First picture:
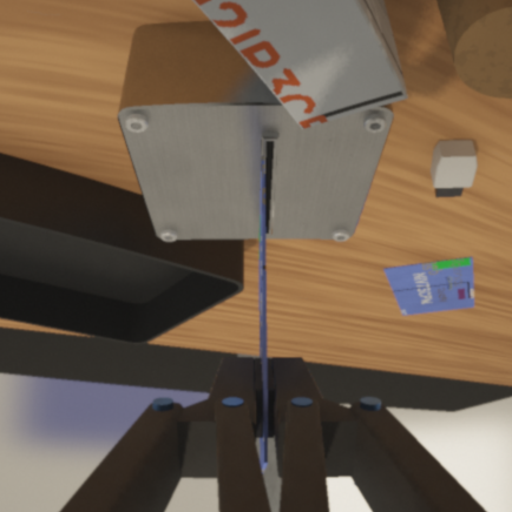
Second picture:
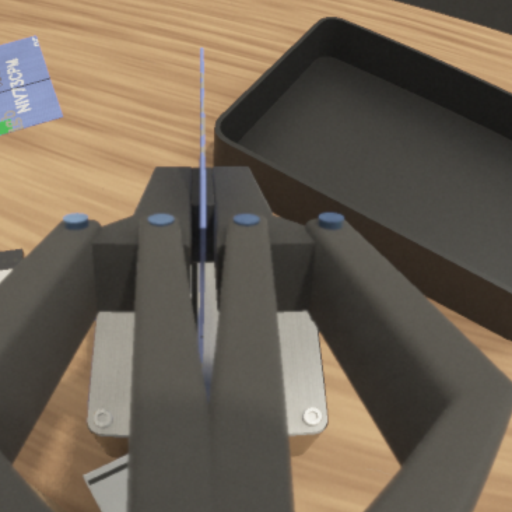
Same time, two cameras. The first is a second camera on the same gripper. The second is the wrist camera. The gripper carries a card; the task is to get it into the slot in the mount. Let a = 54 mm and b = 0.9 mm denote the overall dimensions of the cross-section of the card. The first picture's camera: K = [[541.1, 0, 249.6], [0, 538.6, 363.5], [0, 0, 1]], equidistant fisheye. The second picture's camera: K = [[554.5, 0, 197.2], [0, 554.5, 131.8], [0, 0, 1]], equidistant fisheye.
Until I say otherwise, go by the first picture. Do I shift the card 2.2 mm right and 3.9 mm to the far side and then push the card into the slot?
Not yet. That move goes the wrong way. Move the card 2.2 mm right and 3.9 mm to the near side. Then push it straight in.
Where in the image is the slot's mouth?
(267, 193)
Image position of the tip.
(261, 204)
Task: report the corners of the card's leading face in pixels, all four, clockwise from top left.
(261, 158), (264, 158), (261, 240), (258, 240)
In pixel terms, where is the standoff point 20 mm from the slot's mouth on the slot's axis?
(268, 246)
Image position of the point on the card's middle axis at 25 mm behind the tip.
(262, 272)
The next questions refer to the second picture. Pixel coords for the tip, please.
(200, 306)
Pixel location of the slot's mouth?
(194, 319)
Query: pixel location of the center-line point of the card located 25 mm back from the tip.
(201, 269)
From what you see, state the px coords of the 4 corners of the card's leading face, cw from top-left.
(199, 243), (201, 243), (202, 377), (199, 377)
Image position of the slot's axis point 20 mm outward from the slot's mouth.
(194, 291)
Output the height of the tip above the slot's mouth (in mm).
1.8 mm
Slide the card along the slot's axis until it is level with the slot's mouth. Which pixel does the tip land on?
(200, 308)
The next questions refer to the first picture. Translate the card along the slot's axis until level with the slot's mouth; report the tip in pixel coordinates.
(261, 199)
